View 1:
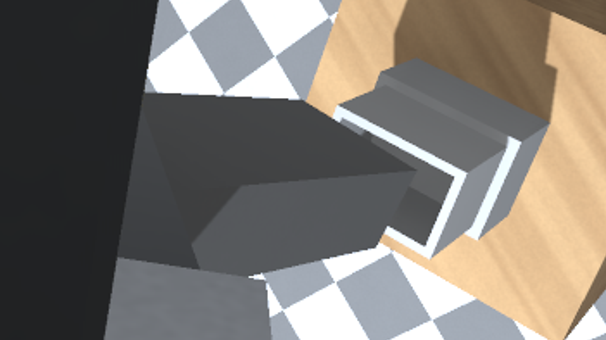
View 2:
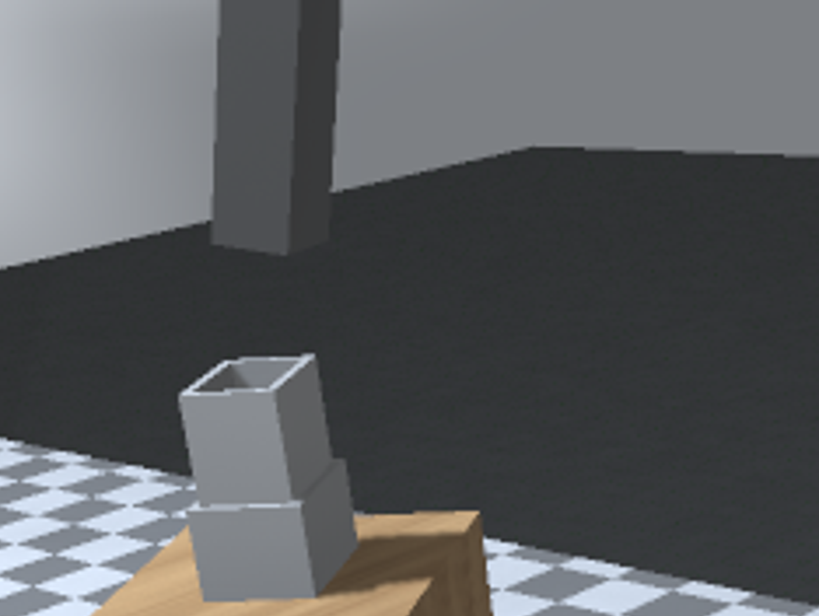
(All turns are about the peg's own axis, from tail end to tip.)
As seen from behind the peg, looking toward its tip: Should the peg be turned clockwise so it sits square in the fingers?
no

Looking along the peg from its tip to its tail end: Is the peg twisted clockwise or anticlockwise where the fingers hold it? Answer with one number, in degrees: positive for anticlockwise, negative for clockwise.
9

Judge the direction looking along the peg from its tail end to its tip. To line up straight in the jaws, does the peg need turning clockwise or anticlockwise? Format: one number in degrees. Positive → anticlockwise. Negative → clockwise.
9

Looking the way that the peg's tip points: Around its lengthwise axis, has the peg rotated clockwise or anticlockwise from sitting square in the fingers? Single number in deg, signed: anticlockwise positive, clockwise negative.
-9
